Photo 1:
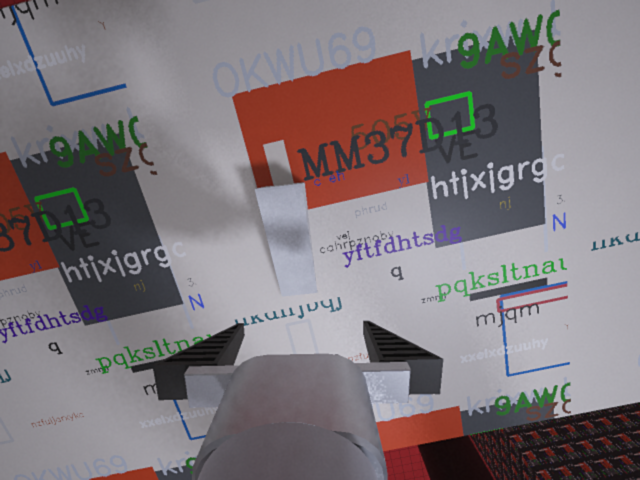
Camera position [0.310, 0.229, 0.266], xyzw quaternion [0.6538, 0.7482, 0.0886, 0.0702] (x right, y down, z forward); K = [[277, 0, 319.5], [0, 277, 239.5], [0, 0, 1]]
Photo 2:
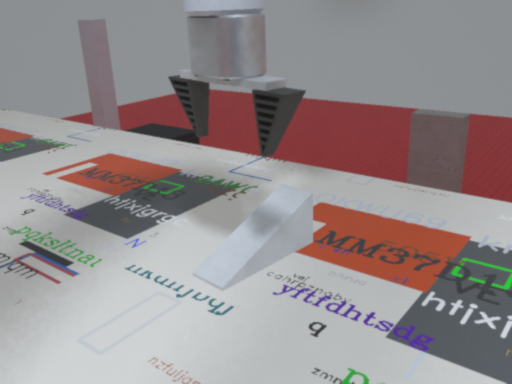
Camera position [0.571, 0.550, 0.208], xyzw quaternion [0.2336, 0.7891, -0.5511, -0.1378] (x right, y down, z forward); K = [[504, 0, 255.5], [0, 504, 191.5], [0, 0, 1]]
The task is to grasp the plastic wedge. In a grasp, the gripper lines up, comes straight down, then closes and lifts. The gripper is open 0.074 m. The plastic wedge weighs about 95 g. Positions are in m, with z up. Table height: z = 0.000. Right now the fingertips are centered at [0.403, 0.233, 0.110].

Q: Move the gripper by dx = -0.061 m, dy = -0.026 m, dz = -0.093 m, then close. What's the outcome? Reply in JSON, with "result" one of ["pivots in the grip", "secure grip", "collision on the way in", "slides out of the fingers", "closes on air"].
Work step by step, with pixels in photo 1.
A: Open fingertips: [246, 208] and [328, 207]
Their height above the table: 0.017 m
Way in: clear.
The fingers overlap it by 0.026 m from their tips.
Width at the pads: 0.036 m
Once gripped, the pads press on it head-on.
Weight: about 95 g
Center of mass: [289, 228], 0.019 m horizontally from the middle of where it's gripped
The pads can hold that.
Answer: {"result": "secure grip"}
